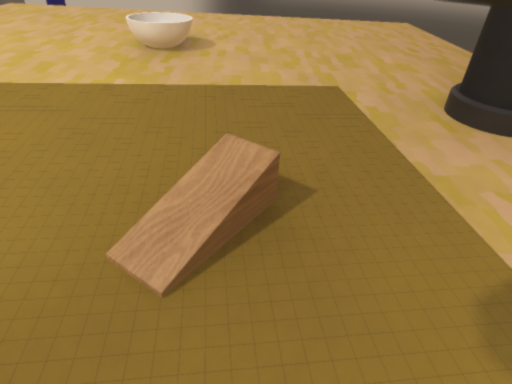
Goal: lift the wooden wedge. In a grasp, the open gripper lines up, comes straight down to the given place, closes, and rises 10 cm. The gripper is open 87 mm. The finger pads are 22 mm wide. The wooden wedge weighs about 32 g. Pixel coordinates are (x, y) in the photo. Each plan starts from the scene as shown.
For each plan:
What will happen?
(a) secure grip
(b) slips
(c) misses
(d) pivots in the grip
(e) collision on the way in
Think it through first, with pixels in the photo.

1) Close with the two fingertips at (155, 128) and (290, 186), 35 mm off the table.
Way in: clear.
Between the pads: nothing. They close 9 mm short of it.
Answer: c

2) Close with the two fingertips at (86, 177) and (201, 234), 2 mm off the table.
Way in: a finger hits the wooden wedge at (228, 200).
Answer: e

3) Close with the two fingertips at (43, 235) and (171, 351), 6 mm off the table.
Way in: clear.
Between the pads: nothing. They close 13 mm to the side of it.
Answer: c

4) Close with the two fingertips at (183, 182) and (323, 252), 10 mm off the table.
Way in: clear.
The fingers overlap it by 15 mm from their tips.
Width at the pads: 35 mm
Once gripped, the pads press on it head-on.
Weight: about 32 g
Center of mass: (216, 198), 1 mm horizontally from the middle of where it's gripped
The pads can hold that.
Answer: a

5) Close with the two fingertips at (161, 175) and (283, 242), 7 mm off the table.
Way in: clear.
The fingers overlap it by 18 mm from their tips.
Width at the pads: 36 mm
Once gripped, the pads press on it head-on.
Weight: about 32 g
Center of mass: (216, 198), 1 mm horizontally from the middle of where it's gripped
The pads can hold that.
Answer: a

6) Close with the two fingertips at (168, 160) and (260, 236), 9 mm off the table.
Way in: clear.
The fingers overlap it by 18 mm from their tips.
Width at the pads: 39 mm
Once gripped, the pads press on it head-on.
Weight: about 32 g
Center of mass: (216, 198), 1 mm horizontally from the middle of where it's gripped
The pads can hold that.
Answer: a
